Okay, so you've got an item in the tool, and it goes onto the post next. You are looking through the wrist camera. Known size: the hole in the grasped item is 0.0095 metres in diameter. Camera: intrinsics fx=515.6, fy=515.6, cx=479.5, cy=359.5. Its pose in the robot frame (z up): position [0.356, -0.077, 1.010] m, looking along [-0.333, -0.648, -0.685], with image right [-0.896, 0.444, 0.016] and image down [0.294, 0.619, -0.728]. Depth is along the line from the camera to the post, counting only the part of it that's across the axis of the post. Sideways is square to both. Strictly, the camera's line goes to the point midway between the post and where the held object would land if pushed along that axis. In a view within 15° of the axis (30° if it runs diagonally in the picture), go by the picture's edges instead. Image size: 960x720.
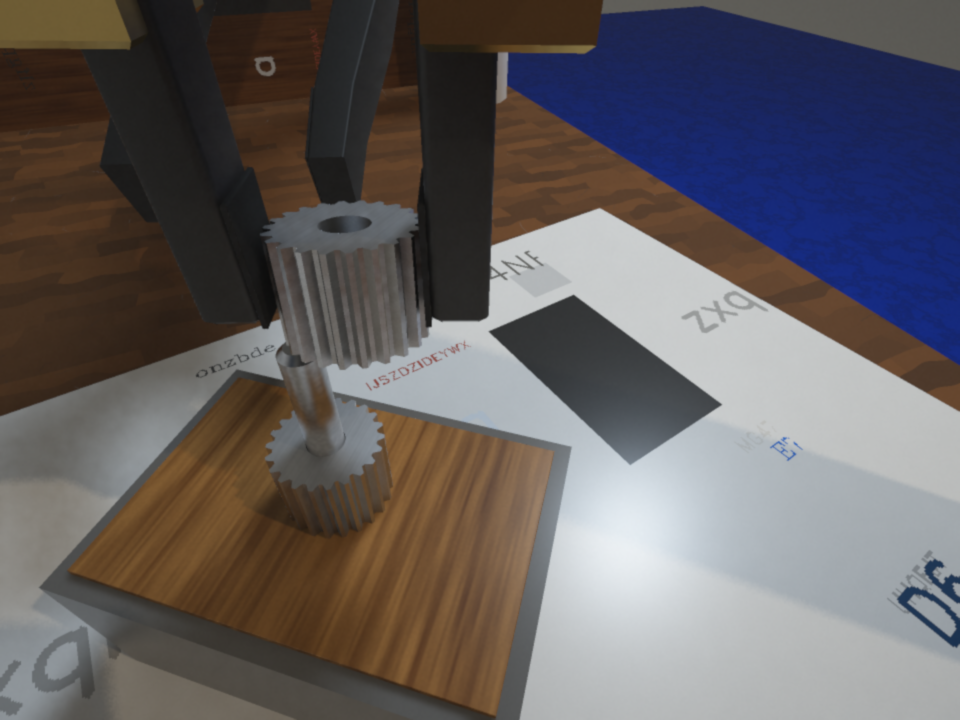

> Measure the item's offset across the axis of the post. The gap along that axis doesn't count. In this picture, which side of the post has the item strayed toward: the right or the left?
It has strayed toward the right.
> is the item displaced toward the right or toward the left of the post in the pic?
toward the right
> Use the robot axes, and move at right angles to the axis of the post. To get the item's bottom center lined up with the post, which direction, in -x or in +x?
+x
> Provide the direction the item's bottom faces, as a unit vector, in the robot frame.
[0.06, 0.16, -0.99]
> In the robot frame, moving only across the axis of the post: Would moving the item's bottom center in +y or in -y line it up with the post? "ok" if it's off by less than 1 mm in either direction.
-y
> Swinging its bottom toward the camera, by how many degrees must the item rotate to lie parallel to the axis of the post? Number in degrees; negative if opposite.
-9
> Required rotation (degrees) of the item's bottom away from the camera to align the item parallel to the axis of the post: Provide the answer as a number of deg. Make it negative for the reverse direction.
9
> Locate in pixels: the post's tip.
x=296, y=346
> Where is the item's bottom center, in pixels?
x=360, y=329
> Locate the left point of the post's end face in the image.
x=281, y=349
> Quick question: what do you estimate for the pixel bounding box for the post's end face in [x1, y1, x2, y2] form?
[282, 336, 311, 355]
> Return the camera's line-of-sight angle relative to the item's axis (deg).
61
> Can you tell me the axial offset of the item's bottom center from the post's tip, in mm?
3.5
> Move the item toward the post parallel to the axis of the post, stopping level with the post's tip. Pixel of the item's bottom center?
x=362, y=342
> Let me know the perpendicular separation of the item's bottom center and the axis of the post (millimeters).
13.2
